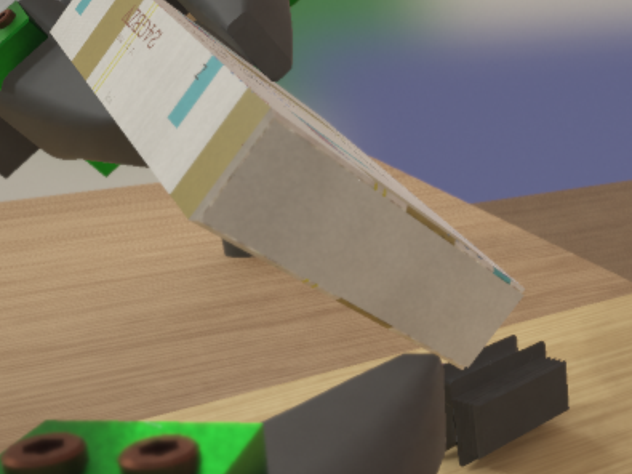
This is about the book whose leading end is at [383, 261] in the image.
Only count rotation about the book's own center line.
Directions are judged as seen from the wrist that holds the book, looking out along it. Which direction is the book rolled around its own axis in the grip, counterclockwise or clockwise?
clockwise
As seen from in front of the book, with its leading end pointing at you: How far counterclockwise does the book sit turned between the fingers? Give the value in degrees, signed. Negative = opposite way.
11
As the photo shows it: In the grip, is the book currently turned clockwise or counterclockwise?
counterclockwise
